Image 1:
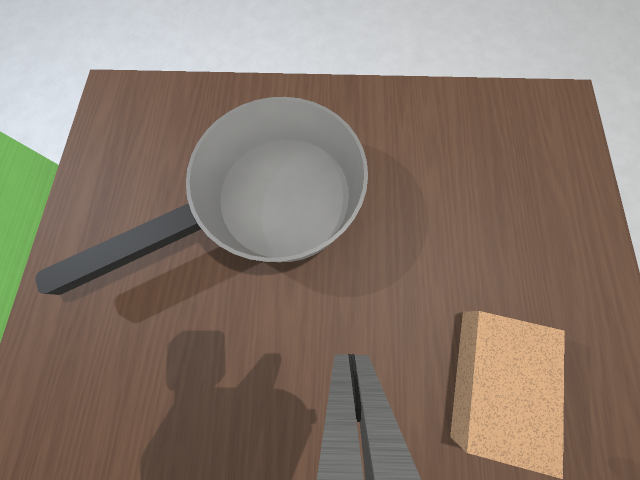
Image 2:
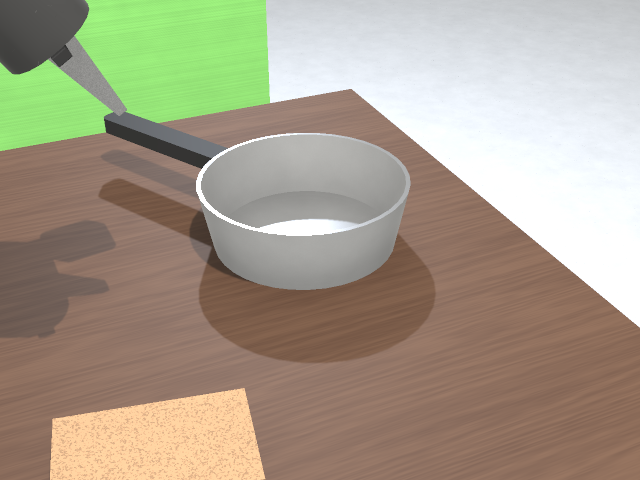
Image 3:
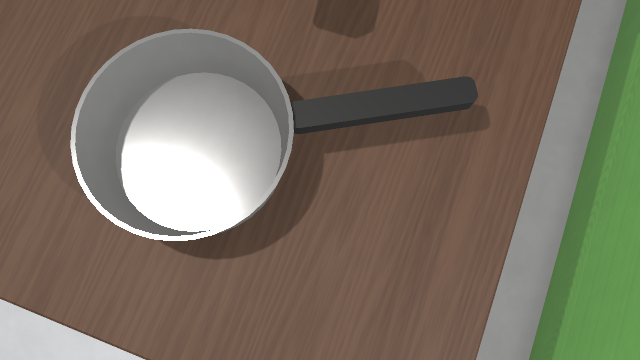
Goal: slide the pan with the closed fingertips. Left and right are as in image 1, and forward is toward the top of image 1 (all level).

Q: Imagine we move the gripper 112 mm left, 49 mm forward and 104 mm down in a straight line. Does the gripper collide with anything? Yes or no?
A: No
